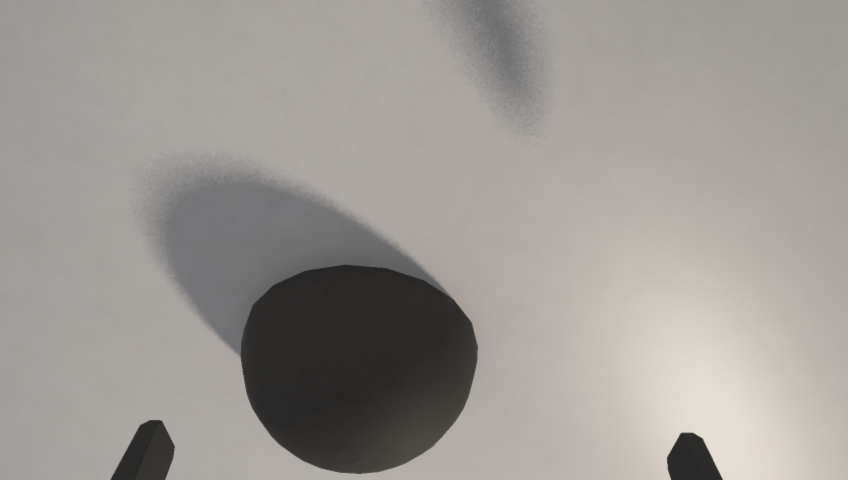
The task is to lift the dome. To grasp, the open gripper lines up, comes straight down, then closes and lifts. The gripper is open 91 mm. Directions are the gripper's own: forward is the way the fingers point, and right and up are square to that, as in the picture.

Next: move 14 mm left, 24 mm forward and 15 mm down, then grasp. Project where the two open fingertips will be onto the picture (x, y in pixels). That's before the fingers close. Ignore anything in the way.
[162, 375] and [560, 384]

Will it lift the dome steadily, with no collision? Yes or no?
Yes

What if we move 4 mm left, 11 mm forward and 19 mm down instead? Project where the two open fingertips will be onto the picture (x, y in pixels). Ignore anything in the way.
[191, 434] and [612, 444]

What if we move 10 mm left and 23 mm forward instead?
[160, 333] and [591, 342]

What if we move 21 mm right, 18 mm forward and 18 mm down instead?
[311, 405] and [717, 415]
